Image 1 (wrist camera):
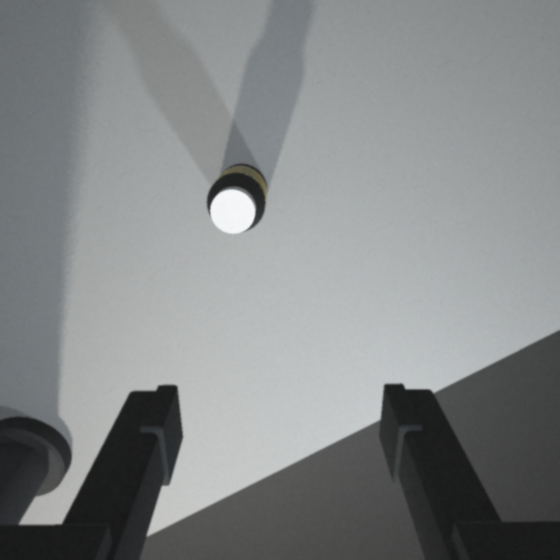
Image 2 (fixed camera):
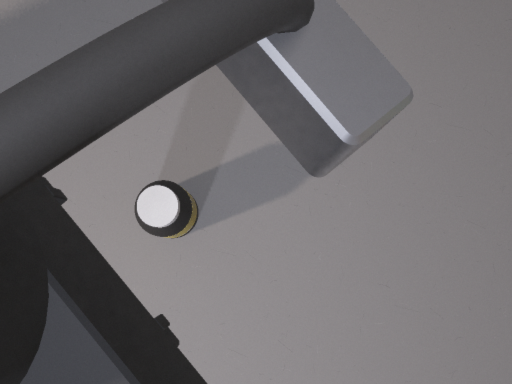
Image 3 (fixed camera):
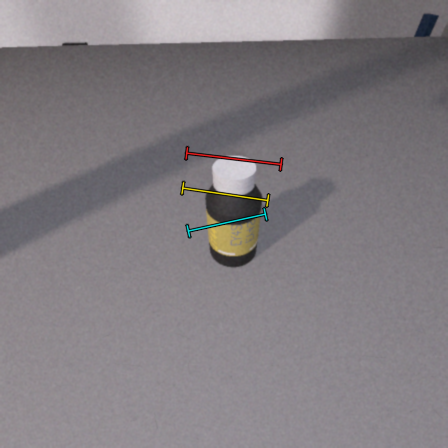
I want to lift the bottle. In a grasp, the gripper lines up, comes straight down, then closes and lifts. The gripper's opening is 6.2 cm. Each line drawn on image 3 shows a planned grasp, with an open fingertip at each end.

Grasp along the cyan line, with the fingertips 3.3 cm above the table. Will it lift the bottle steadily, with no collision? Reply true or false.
true
